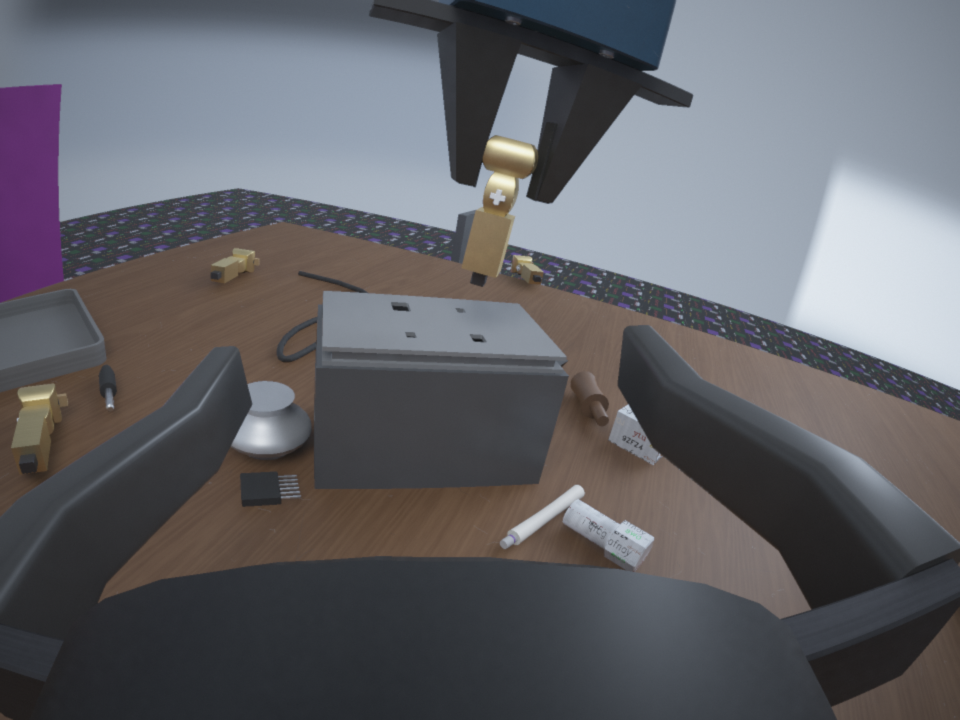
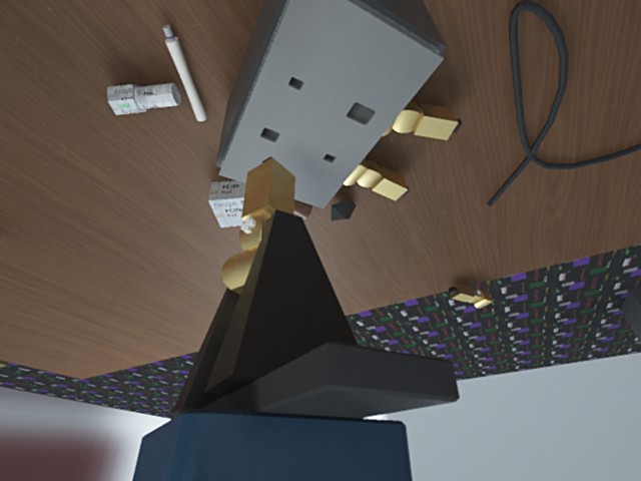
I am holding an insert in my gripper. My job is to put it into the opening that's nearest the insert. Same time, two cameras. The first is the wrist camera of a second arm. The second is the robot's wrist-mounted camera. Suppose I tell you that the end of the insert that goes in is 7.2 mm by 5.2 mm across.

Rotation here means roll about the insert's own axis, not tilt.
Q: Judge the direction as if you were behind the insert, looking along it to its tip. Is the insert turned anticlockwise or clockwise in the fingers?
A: Clockwise
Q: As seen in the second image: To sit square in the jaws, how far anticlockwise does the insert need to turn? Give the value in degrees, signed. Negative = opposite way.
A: 25
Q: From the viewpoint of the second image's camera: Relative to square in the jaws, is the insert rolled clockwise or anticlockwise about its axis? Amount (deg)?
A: Clockwise, 25°
